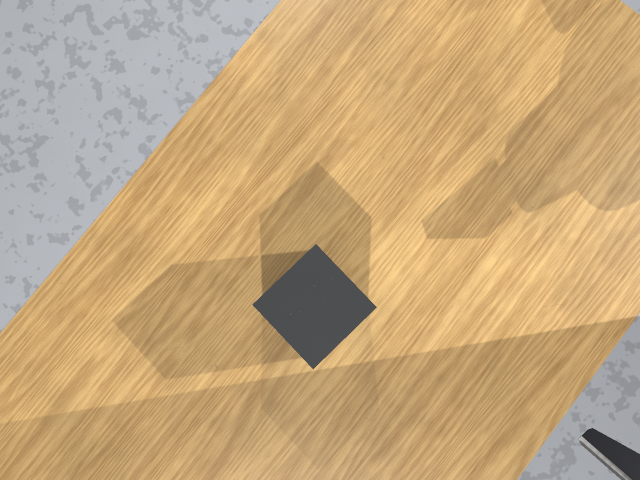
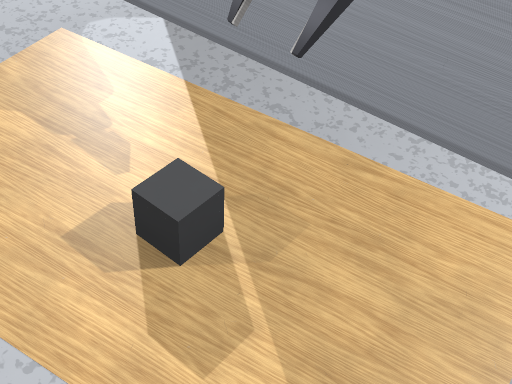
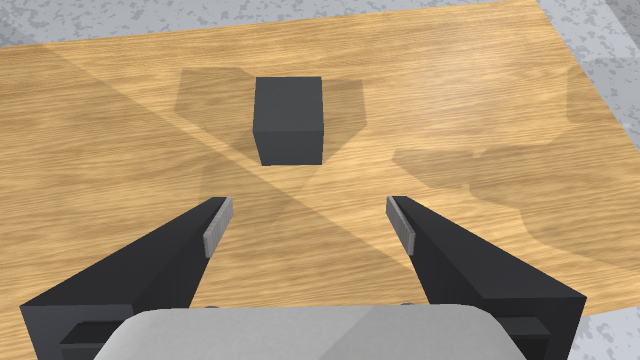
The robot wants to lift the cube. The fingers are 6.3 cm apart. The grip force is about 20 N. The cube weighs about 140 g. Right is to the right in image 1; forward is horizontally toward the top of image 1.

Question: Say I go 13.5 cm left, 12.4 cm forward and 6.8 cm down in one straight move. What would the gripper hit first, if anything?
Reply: Nothing
